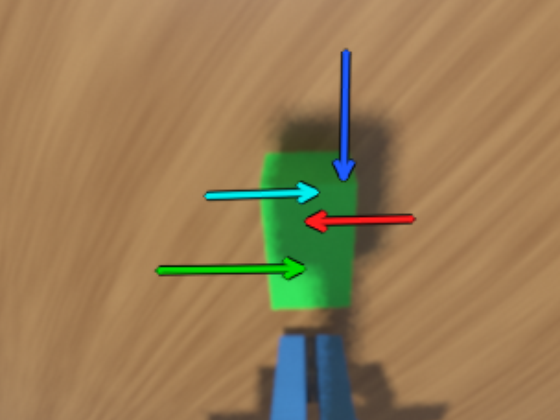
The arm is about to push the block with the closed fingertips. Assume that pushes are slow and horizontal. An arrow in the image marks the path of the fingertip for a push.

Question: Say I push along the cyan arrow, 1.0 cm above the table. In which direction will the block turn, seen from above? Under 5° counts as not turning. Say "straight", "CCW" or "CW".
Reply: CW

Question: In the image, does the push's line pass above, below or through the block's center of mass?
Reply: Above it

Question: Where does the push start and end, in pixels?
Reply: From [207, 195] to [314, 192]
